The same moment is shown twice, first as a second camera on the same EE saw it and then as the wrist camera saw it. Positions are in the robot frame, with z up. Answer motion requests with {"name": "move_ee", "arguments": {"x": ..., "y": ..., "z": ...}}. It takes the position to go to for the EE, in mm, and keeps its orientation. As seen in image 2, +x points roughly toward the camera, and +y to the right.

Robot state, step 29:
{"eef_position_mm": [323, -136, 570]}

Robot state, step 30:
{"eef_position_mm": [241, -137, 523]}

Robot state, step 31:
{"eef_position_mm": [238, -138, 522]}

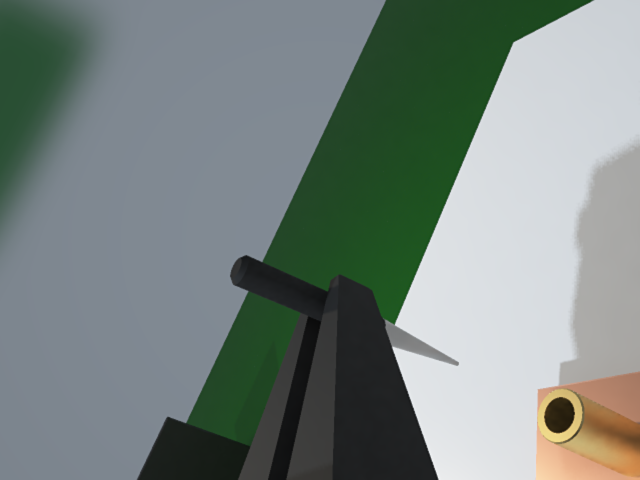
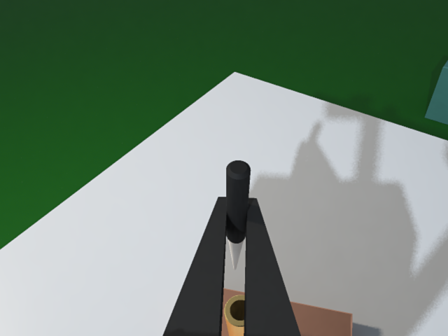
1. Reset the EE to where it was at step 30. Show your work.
Now at [238, -138, 522]
Move by [3, 1, 1]
x: 238 + 3 = 241
y: -138 + 1 = -137
z: 522 + 1 = 523
=> {"name": "move_ee", "arguments": {"x": 241, "y": -137, "z": 523}}
